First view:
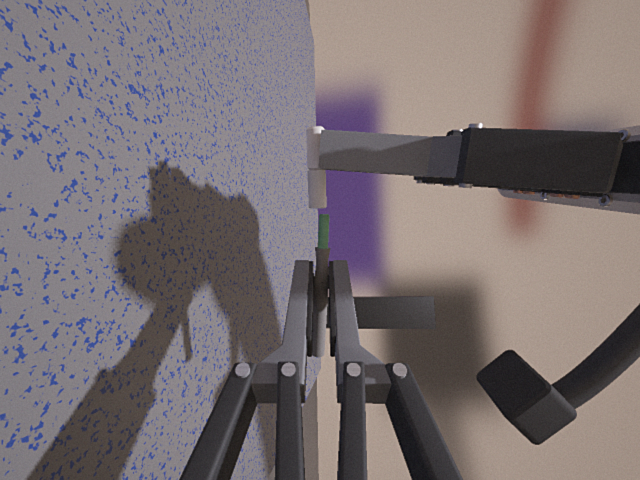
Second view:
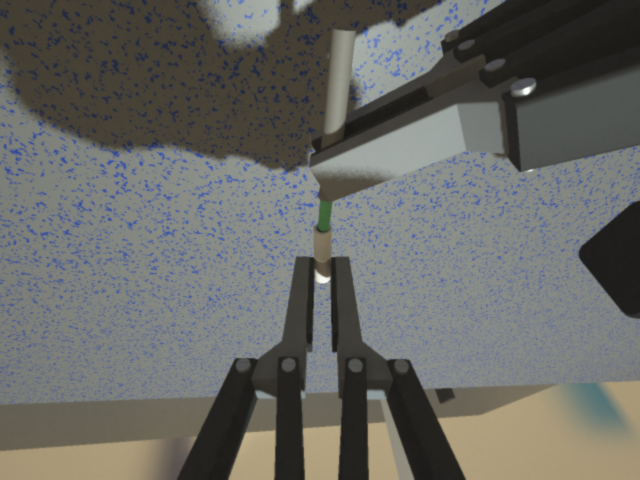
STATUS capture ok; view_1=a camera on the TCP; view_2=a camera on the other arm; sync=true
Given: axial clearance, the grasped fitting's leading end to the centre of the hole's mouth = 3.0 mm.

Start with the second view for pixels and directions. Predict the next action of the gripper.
Tilt the grasped fitting's back end 4° left and 4° to the near side, pivoting on its leading end. Shift the grasped fitting 3 mm to the far side. Then push it straight in.
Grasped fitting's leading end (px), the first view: x=324, y=214
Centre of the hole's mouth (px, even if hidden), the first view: x=317, y=207
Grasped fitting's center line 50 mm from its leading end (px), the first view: x=319, y=316
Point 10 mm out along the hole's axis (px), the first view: x=318, y=229
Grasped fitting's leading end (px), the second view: x=323, y=228
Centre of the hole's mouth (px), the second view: x=322, y=228
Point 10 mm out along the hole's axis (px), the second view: x=322, y=210
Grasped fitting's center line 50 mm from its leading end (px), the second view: x=336, y=103
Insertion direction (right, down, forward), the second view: [0.00, 0.70, 0.72]
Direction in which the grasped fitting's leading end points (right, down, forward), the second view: [-0.07, 0.74, 0.67]
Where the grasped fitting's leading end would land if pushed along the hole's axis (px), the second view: x=323, y=233
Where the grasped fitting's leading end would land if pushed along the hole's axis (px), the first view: x=324, y=207
